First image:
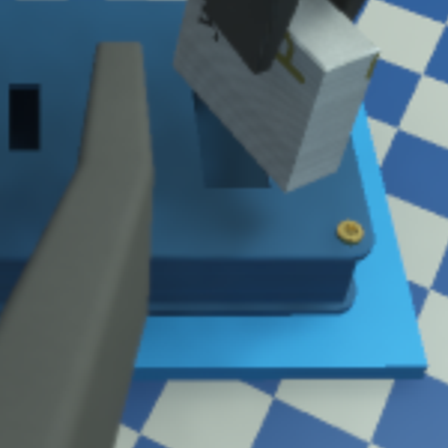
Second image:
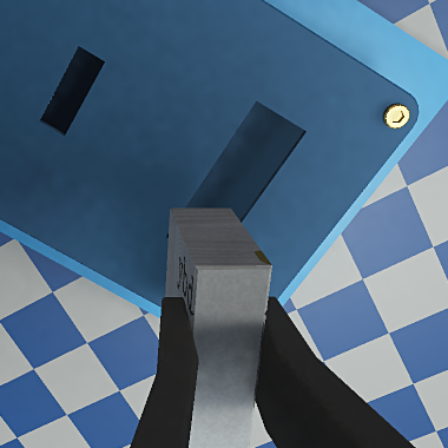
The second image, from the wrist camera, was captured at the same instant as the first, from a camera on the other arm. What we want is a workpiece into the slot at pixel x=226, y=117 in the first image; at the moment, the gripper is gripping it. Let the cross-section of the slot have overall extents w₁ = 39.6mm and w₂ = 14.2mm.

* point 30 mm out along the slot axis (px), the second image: (251, 228)

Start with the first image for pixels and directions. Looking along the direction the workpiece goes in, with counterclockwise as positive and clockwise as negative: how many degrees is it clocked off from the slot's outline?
29°

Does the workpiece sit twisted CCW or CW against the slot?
It sits twisted 29° CCW.
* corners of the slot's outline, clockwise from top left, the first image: (187, 53), (247, 53), (270, 187), (204, 187)
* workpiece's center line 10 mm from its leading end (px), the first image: (261, 83)

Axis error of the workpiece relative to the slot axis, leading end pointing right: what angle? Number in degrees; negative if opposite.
-3
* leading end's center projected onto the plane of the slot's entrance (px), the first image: (236, 188)

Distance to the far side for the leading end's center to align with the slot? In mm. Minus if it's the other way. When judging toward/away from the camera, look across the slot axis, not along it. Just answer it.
+19.4

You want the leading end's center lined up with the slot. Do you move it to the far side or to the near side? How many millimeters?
far side, 19.4 mm
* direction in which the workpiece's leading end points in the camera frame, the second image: [0.00, -0.40, 0.92]
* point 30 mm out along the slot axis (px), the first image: (244, 23)
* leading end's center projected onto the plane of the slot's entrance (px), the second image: (187, 251)
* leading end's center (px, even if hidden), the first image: (251, 118)
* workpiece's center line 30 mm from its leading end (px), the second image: (220, 356)
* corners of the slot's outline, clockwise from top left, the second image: (256, 100), (306, 131), (211, 264), (165, 237)
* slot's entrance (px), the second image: (232, 187)
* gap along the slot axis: 23.0 mm
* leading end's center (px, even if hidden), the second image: (193, 289)

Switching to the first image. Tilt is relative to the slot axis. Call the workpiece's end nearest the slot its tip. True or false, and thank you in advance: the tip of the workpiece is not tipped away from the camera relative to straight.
True

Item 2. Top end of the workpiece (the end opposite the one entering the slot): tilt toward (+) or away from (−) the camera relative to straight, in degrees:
-4°
